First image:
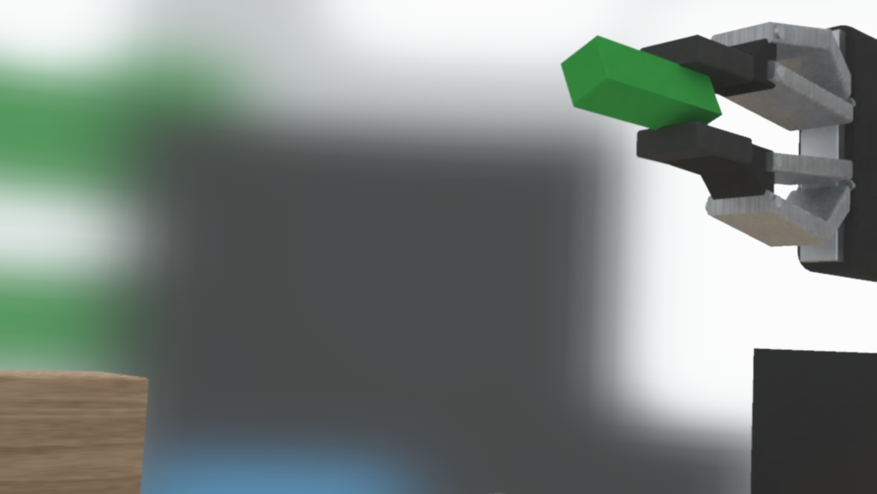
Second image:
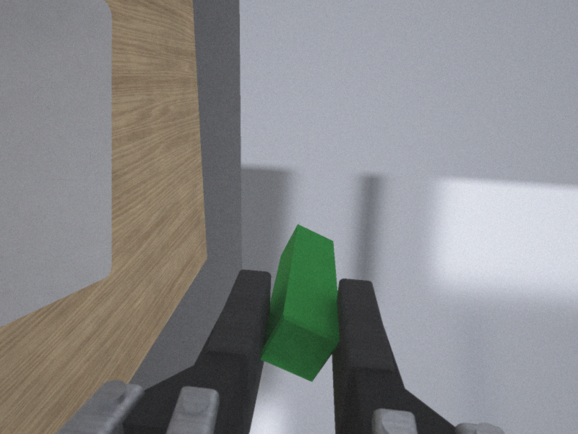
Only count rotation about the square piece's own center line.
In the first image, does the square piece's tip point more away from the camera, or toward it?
Toward
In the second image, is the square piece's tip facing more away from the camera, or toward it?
Away
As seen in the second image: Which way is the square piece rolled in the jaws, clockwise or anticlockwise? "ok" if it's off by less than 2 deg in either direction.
Clockwise
